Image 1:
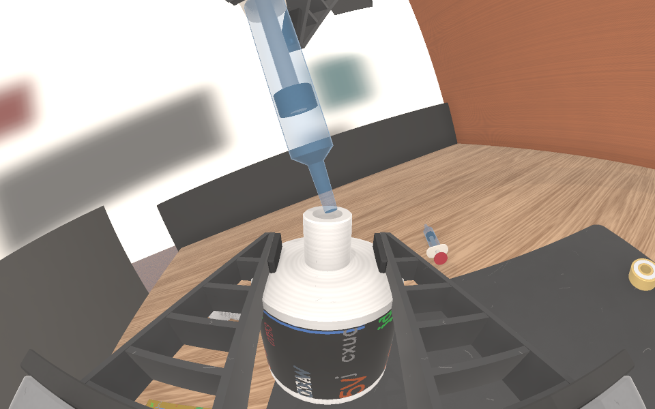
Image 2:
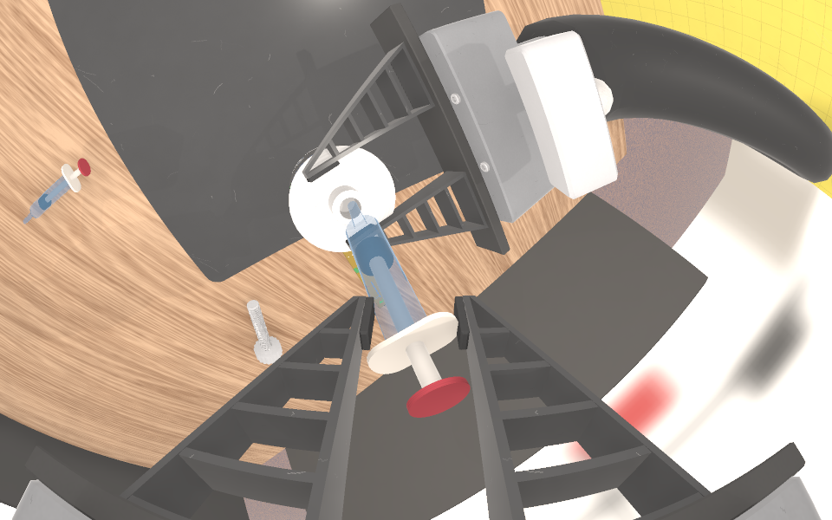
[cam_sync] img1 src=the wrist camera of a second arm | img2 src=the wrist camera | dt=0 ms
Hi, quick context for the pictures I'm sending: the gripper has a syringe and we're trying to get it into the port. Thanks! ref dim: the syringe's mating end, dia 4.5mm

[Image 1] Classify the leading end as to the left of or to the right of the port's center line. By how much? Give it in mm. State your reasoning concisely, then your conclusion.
Leading end at (331, 210), port at (327, 213)
Gap along the axis ≈ 1.2 mm
Pushed straight in, it lands at (331, 214)
Its miss has a component of 3.6 px right
Scale that way ≈ 3.6 px/mm
Offset = 3.6 / 3.6 = 1.0 mm
Answer: right, 1.0 mm
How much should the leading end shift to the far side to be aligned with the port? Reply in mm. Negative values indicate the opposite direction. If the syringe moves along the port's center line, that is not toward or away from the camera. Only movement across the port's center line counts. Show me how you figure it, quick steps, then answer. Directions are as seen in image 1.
Image 1: leading end at (331, 210), port at (327, 213)
Image 2: leading end at (352, 205), port at (350, 208)
Let g be the gap along the axis, d the offset away from image 1's camera, and s the offset to the right in image 1
s ≈ 1.0 mm
In image 1 it looks 0.7 mm out along the axis: 0.93 g + 0.36 d = 0.7
In image 2 it looks 1.3 mm across the axis (right is positive): -0.98 d + 0.18 s = 1.3
Solving: g = 1.2 mm, d = -1.1 mm
Answer: 1.1
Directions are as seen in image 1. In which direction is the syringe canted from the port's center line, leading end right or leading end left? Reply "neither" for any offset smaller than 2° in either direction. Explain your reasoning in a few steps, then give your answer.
Leading end at (331, 210)
50 mm back along its center line: (276, 42)
If it were straight, that would be at (331, 24)
The difference has a component of 57.2 px left
At about 3.77 px/mm, that's 57.2 / 3.77 = 15.2 mm
Its tail end leans asin(15.2 / 50) = 18° that way, so its leading end points right
Answer: right
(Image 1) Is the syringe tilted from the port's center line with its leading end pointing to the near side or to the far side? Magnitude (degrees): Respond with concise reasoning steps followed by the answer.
If it were straight, the syringe would be seen about 70° from end-on
It's seen about 77° from end-on
Its tail end leans 77 - 70 = 7° to the far side, so its leading end points to the near side
Answer: near side, 7°
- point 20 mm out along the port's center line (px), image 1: (327, 141)
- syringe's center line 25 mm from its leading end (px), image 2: (368, 244)
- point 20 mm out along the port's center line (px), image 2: (360, 220)
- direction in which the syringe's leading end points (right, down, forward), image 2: [-0.36, -0.62, 0.70]
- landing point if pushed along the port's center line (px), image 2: (351, 204)
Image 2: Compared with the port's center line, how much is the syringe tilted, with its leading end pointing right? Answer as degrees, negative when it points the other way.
-2
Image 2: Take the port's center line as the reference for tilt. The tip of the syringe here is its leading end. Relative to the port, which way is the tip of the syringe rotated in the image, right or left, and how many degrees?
Left, 2 degrees
